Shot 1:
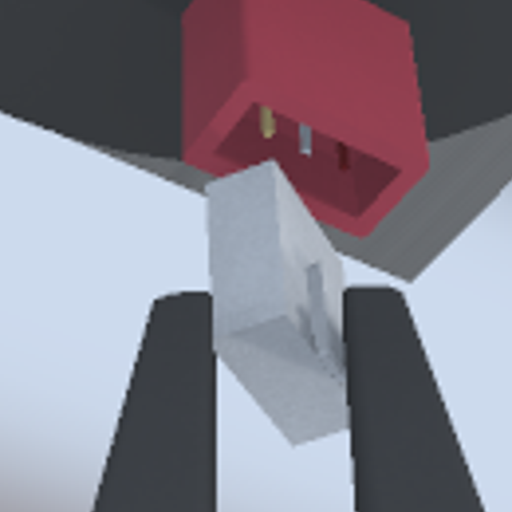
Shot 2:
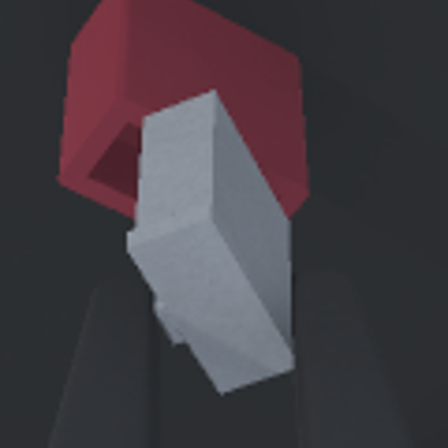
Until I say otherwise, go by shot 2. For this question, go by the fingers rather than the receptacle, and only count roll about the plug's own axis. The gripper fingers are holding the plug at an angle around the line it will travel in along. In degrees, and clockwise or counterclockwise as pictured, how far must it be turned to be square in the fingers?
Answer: 24 degrees, clockwise
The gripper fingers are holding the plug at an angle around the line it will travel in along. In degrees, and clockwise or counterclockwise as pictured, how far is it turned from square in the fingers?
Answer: 24 degrees, counterclockwise
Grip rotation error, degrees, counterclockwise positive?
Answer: +24°
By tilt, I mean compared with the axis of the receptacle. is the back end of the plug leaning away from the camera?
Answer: no
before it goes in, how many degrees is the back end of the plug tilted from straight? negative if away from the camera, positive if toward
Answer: +2°
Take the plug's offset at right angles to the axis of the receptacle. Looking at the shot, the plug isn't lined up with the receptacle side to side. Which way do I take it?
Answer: Left
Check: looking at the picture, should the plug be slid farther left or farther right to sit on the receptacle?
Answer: Farther left
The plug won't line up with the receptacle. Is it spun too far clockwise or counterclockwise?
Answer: It's spun 32° too far clockwise.
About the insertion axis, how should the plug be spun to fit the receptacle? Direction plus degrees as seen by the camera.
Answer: CCW 32°
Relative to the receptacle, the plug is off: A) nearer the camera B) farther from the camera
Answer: A
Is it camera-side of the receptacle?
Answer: Yes.
